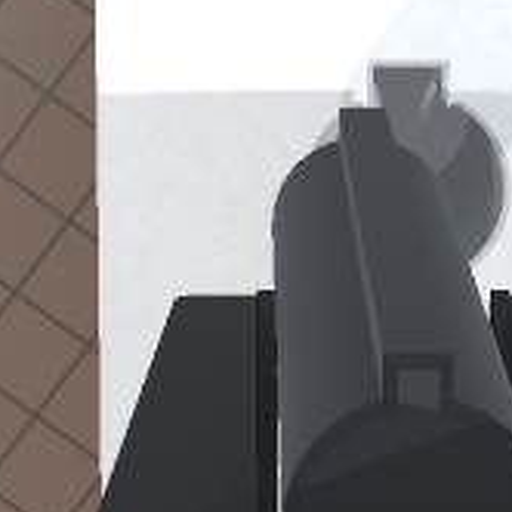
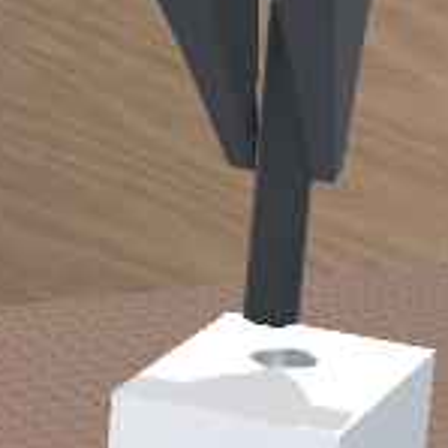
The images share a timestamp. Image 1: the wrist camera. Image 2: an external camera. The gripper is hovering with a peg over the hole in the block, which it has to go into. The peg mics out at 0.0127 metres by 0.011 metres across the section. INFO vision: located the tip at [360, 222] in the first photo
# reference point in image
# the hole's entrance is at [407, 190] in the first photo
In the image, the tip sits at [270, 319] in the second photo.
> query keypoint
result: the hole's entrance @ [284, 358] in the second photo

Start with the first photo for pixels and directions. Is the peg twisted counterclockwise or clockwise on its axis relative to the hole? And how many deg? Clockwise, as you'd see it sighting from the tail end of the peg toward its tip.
0°
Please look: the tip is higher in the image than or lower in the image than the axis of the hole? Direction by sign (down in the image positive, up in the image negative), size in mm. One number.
0.5
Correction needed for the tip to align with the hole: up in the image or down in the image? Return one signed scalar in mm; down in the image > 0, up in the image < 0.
-0.5
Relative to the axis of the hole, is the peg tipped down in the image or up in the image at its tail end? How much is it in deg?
Up, 1°
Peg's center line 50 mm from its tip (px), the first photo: [402, 449]
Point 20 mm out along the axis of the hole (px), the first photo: [425, 261]
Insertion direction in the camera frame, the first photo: [0.00, -0.21, 0.98]
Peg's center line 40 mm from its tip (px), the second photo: [289, 114]
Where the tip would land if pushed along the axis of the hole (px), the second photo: [267, 355]
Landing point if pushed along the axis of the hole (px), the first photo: [356, 199]
